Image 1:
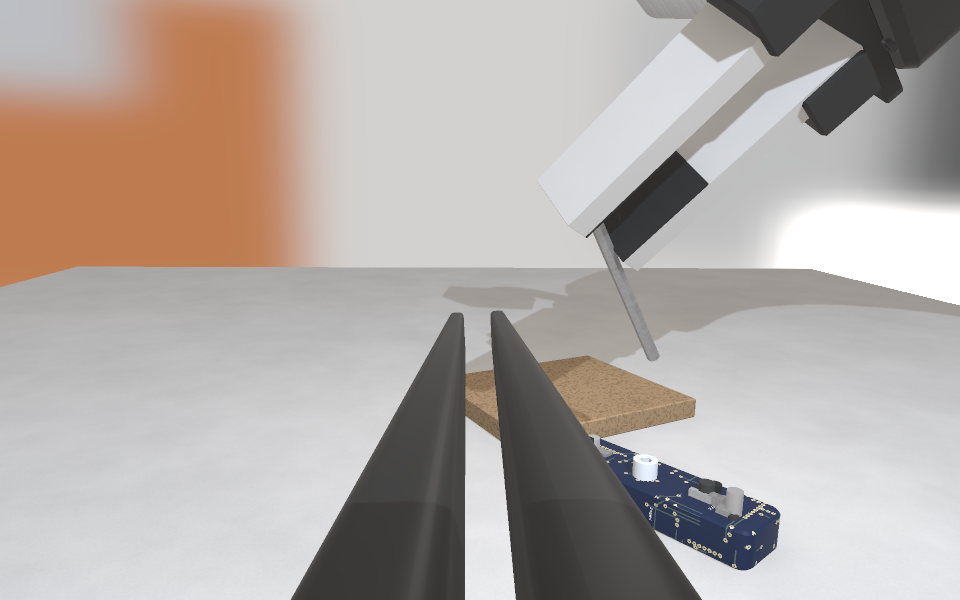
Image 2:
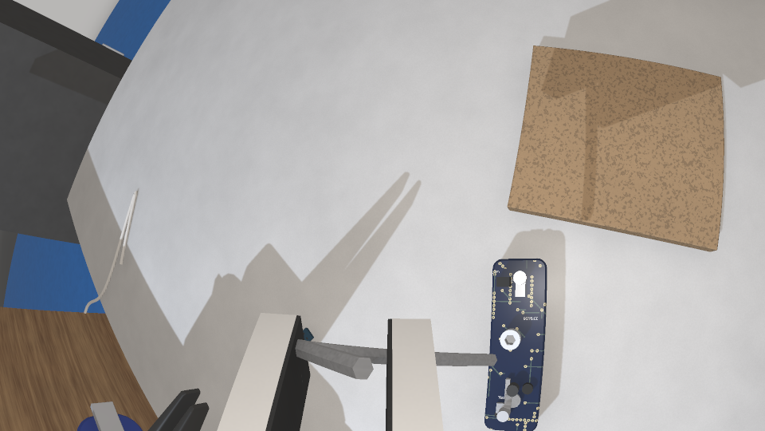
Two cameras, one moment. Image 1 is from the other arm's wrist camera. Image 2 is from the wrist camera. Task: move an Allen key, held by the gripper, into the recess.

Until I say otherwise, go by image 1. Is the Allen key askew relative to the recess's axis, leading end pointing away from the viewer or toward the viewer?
away
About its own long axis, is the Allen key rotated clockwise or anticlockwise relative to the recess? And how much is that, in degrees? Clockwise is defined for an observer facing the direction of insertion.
0 degrees
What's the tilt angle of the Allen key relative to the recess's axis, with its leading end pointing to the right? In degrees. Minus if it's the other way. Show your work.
Leading end at [653, 358]
50 mm back along its center line: [604, 242]
If it were straight, that would be at [663, 220]
The difference has a component of 55.6 px to the left
At about 2.99 px/mm, that's 55.6 / 2.99 = 18.6 mm
Its back end leans asin(18.6 / 50) = 22° that way, so its leading end points to the right
Answer: 22
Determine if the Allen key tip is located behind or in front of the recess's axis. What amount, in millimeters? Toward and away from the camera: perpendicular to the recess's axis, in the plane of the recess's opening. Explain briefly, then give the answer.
Leading end at [653, 358], recess at [645, 459]
Gap along the axis ≈ 40.9 mm
Pushed straight in, it lands at [646, 462]
Its miss has a component of 2.8 px toward the viewer
Scale that way ≈ 1.11 px/mm
Offset = 2.8 / 1.11 = 2.5 mm
Answer: in front, 2.5 mm
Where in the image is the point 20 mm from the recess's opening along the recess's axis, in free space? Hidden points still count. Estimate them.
[649, 409]
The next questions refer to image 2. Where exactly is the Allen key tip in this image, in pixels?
[492, 359]
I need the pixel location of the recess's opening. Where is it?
[510, 340]
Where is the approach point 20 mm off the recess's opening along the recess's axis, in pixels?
[505, 346]
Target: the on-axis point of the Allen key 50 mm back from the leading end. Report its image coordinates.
[377, 355]
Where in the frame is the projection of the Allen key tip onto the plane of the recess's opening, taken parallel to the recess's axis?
[505, 343]
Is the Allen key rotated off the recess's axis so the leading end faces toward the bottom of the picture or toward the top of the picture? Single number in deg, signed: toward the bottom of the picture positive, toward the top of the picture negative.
9
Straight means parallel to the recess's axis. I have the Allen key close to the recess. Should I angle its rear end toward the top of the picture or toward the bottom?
Bottom
